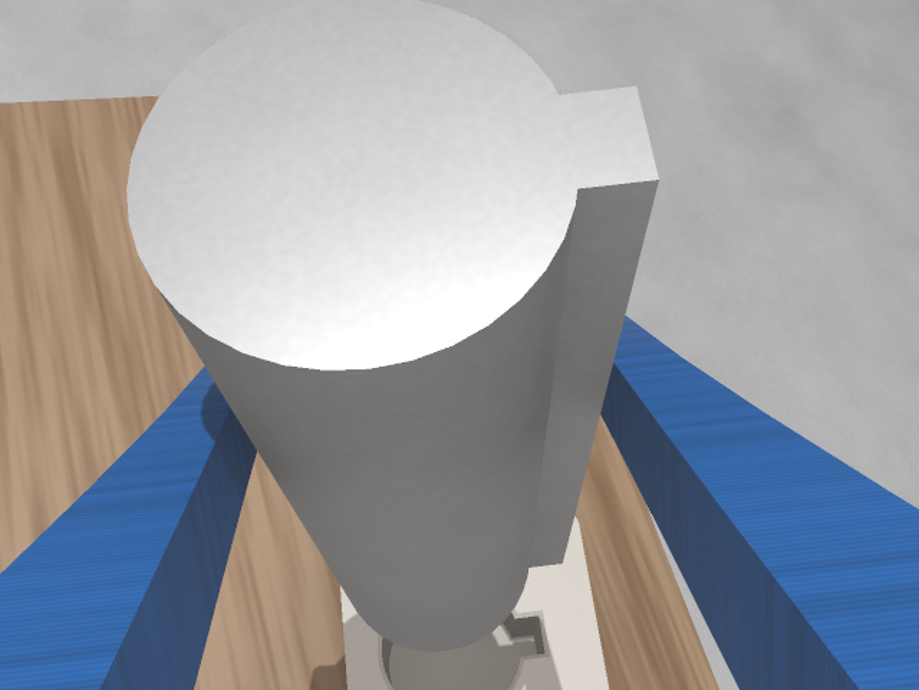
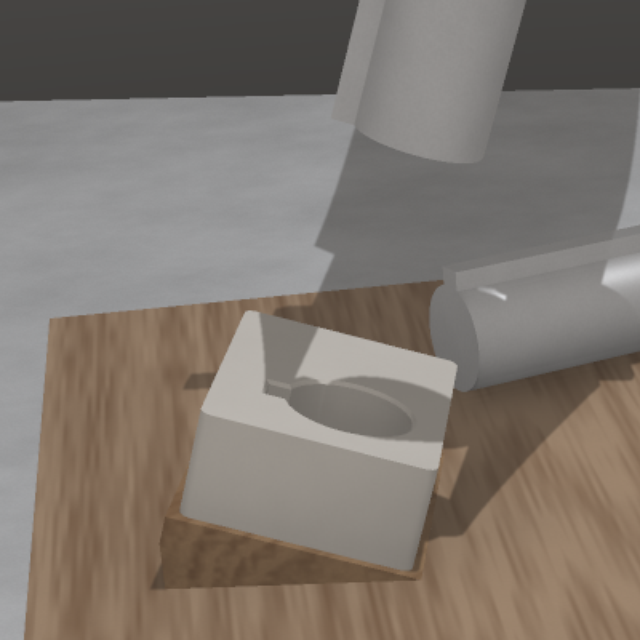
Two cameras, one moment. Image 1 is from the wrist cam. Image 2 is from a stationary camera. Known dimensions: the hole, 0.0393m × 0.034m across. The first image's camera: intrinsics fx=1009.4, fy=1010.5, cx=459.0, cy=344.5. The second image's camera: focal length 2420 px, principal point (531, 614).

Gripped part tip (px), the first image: (435, 554)
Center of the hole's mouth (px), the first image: (451, 645)
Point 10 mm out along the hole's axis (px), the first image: (450, 637)
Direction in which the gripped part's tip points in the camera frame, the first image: [0.03, 0.44, 0.90]
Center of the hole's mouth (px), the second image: (350, 407)
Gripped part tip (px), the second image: (418, 139)
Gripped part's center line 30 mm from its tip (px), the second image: (449, 22)
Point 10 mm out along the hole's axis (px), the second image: (358, 372)
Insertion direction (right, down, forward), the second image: [-0.25, 0.87, 0.42]
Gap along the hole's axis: 75 mm
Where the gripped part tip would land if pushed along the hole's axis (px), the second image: (353, 411)
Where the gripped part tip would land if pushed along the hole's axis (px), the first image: (445, 636)
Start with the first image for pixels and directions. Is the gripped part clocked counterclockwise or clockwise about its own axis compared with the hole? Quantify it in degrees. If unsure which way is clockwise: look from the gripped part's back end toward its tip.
Clockwise, 1°
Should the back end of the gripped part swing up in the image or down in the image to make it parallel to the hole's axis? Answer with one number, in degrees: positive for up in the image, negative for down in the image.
1
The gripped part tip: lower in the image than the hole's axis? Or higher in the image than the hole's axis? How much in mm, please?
Higher, 2 mm
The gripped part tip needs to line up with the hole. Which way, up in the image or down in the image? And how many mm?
Down, 2 mm
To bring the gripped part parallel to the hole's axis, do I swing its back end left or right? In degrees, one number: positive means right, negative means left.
1
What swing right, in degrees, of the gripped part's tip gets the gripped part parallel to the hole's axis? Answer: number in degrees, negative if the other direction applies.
-1
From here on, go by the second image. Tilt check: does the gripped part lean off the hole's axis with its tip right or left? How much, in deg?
Left, 1°
